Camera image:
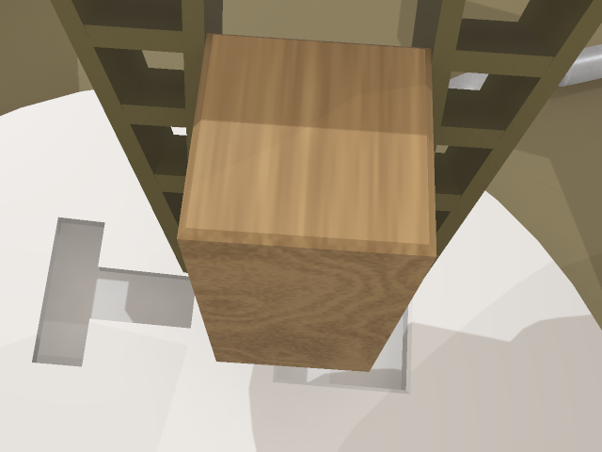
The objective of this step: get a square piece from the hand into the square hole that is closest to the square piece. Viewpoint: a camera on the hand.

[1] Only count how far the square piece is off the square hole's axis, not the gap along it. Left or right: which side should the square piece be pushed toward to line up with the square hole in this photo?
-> right
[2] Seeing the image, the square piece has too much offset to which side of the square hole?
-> The left
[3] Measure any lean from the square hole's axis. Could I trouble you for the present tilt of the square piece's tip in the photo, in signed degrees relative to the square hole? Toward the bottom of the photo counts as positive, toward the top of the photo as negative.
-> +8.5°
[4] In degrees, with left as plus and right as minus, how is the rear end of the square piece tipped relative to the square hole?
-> +7.3°
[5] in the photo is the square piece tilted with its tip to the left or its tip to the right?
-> right
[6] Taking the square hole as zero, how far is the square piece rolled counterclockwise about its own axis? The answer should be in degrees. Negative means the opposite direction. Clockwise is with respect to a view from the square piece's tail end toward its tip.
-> 0.0
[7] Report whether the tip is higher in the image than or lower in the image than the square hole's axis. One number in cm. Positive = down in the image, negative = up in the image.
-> -0.05
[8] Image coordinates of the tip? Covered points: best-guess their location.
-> (297, 295)
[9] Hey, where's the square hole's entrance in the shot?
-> (346, 317)
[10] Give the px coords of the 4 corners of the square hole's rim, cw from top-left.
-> (287, 247), (410, 261), (407, 390), (276, 378)
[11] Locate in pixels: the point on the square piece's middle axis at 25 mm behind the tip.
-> (301, 256)
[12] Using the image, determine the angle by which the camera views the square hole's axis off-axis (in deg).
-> 15.8
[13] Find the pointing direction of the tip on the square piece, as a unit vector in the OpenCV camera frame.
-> [-0.03, 0.41, 0.91]
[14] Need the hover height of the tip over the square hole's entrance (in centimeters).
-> 3.02
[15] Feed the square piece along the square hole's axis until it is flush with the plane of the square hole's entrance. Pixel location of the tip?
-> (279, 314)
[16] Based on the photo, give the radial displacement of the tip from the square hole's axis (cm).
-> 1.91
